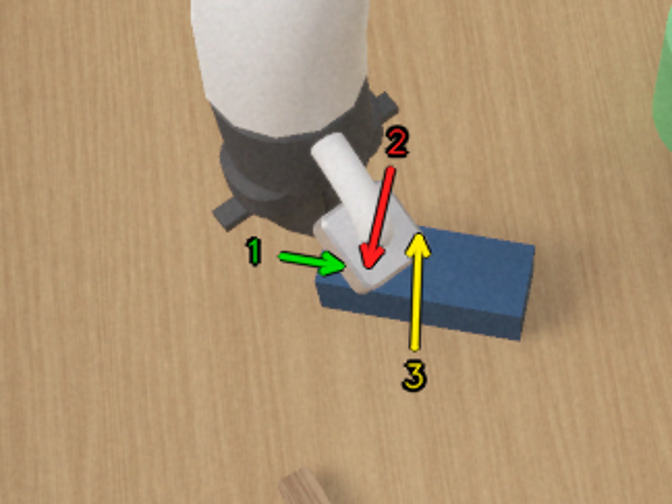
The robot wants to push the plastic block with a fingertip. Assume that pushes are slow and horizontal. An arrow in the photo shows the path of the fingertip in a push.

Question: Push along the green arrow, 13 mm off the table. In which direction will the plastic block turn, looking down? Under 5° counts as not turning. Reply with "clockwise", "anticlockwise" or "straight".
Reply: straight
